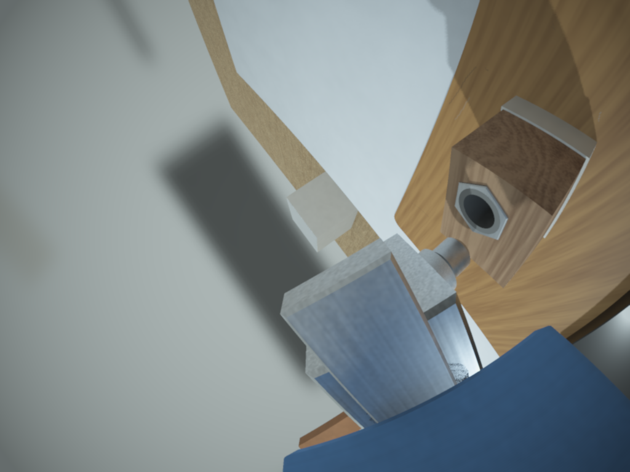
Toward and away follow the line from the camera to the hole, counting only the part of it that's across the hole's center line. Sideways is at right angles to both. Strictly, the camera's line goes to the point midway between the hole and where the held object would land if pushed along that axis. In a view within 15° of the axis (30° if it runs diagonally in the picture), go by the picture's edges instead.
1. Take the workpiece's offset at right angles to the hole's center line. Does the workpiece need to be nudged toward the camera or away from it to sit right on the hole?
Toward it
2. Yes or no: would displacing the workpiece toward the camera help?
Yes
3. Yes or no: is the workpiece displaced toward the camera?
No
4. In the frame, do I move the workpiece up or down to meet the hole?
up
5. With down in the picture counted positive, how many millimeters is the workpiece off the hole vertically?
5.5 mm
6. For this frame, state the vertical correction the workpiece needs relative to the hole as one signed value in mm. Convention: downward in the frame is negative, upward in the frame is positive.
+5.5 mm
